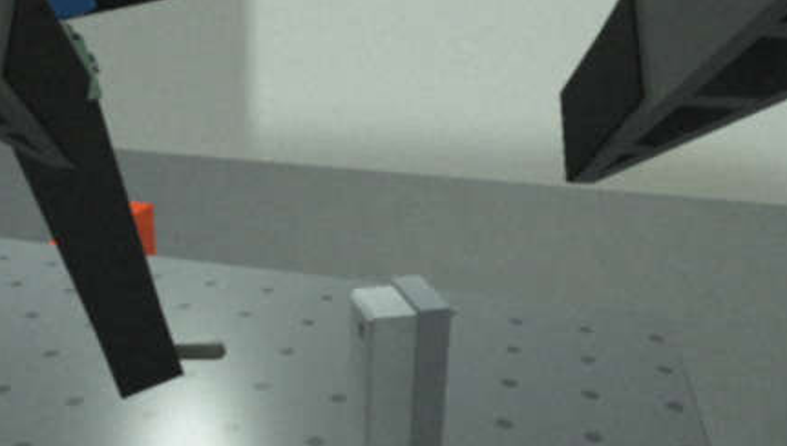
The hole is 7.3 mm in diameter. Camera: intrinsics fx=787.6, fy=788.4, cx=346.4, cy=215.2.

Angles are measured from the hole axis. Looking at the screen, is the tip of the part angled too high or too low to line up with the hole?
Too low
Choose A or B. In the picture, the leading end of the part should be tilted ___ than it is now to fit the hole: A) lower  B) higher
B
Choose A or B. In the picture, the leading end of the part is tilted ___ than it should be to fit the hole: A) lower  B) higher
A
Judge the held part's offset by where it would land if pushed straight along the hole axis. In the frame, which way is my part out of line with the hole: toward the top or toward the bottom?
bottom
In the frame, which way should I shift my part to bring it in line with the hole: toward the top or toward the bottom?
top
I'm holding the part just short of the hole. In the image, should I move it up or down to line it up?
up
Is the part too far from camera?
Yes
